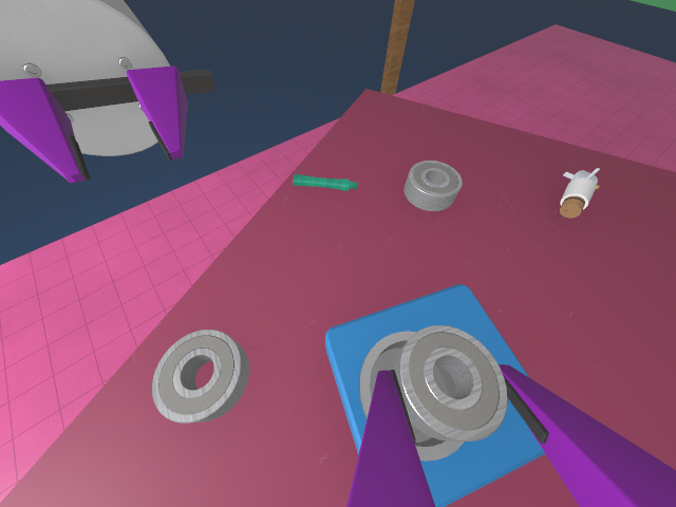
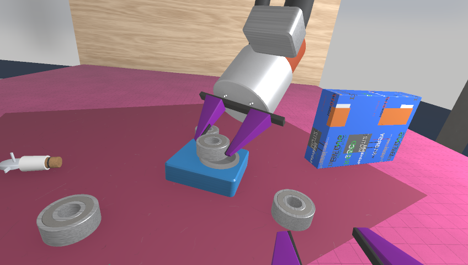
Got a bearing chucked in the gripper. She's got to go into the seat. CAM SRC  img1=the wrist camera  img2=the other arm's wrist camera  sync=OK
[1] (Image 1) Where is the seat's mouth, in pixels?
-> [416, 388]
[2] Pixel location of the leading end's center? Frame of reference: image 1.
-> [437, 383]
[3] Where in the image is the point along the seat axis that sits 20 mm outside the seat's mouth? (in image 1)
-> [434, 382]
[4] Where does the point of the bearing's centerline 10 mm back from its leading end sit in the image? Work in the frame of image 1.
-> [448, 378]
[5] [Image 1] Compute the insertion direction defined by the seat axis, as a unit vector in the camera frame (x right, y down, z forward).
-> [-0.02, 0.54, 0.84]
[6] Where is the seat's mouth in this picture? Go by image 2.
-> [219, 155]
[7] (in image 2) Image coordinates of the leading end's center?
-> [212, 152]
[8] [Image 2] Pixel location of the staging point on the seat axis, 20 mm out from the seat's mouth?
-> [221, 138]
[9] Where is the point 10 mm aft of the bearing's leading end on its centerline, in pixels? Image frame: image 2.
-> [213, 144]
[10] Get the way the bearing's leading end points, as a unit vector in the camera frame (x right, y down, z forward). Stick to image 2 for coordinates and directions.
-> [-0.05, 0.90, 0.43]
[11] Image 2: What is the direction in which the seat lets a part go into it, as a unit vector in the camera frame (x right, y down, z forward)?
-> [-0.10, 0.91, 0.40]
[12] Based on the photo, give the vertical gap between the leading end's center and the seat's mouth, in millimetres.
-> 1.2
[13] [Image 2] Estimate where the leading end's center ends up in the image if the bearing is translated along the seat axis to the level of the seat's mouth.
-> [212, 153]
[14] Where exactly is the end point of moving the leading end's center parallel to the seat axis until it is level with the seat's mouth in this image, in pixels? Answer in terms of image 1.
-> [436, 383]
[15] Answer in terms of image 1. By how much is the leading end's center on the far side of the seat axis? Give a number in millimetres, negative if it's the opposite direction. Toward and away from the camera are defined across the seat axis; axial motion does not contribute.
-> 8.1
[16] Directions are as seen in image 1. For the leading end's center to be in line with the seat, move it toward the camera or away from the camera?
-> toward
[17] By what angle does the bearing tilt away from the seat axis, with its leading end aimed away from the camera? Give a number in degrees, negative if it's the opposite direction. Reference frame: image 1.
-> -2
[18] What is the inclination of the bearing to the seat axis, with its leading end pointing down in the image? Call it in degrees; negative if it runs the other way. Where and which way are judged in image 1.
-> 3
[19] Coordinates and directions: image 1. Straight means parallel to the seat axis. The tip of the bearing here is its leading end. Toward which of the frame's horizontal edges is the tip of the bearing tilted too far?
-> Toward the bottom edge
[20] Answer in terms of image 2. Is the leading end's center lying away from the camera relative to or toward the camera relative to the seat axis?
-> away
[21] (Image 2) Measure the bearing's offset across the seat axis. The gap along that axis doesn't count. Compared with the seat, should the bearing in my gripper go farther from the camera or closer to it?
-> It should go closer to the camera.
